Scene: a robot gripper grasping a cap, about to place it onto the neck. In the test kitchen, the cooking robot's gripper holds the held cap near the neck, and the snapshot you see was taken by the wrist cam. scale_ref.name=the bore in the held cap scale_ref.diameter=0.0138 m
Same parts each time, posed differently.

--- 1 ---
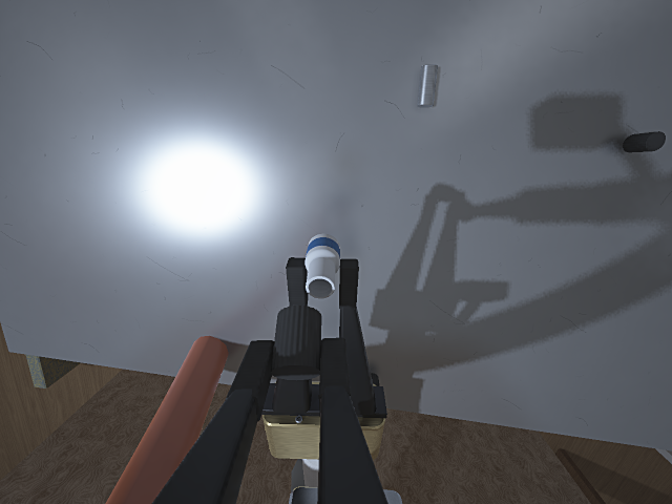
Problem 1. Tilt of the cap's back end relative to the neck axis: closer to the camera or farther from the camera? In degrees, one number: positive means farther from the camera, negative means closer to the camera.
17
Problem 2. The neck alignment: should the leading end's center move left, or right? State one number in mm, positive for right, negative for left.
7.2
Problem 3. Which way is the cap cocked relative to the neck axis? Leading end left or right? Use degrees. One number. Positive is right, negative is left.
-5
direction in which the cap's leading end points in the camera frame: [-0.03, -0.76, 0.65]
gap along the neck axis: 10.7 mm

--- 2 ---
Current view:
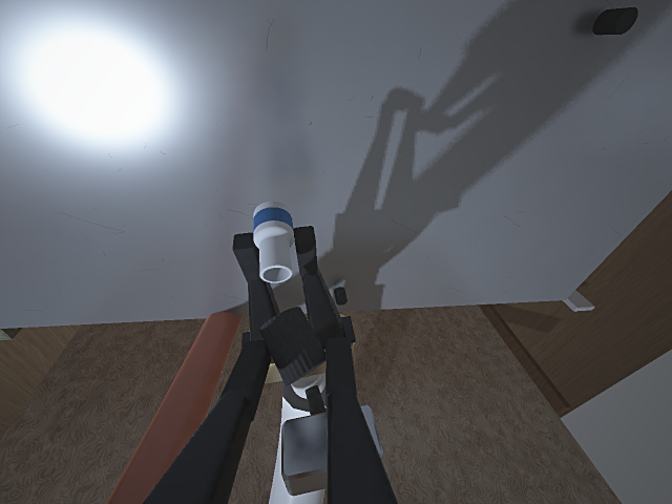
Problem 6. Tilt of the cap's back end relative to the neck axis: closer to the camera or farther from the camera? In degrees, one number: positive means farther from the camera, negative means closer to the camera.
8
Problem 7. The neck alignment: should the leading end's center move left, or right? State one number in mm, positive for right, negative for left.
-0.7
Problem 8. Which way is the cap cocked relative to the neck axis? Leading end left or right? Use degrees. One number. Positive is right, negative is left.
-23
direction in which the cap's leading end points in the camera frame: [-0.52, -0.78, 0.35]
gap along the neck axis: 14.6 mm

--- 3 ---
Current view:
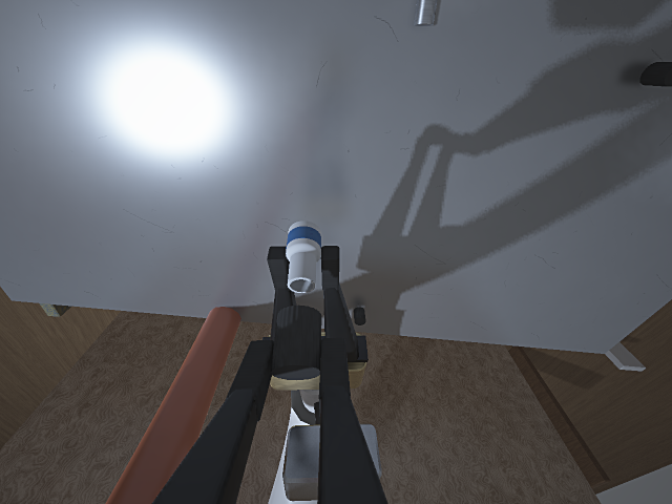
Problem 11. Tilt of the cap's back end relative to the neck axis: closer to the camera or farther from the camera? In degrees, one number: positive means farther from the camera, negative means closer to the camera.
0
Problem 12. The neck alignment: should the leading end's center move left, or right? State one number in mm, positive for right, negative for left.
0.0
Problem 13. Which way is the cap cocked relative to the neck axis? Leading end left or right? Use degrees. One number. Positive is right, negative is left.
0
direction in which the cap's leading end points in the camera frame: [-0.03, -0.76, 0.65]
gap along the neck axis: 15.0 mm

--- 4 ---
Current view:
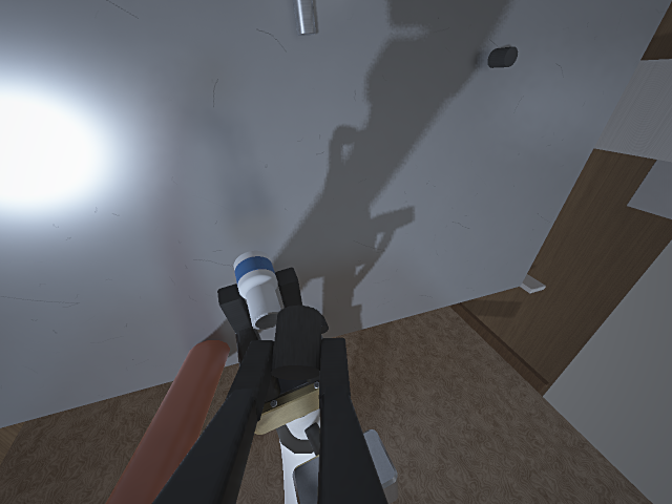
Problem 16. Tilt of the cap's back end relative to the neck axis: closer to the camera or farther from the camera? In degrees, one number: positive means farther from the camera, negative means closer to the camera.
1
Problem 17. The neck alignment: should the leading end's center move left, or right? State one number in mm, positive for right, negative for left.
-12.9
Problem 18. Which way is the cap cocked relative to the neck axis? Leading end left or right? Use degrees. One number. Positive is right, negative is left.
21
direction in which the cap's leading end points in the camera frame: [-0.03, -0.76, 0.65]
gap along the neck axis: 3.4 mm
